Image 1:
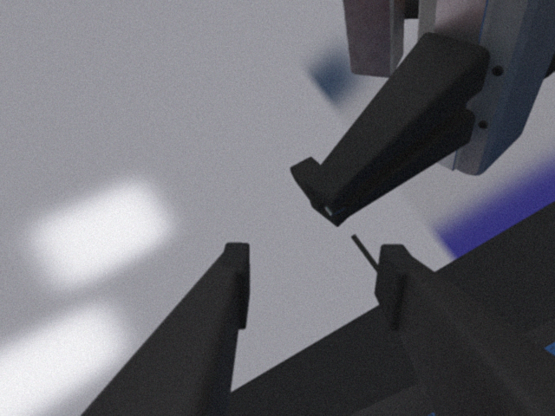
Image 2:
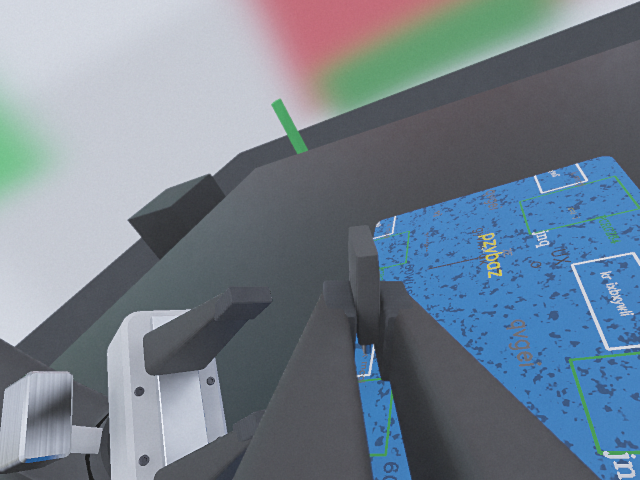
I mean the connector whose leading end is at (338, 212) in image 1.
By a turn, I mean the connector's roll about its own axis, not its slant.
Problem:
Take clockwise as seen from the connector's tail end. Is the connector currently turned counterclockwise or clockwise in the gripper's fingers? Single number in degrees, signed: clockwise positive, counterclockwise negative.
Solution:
-4
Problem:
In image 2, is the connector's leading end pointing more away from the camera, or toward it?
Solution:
away
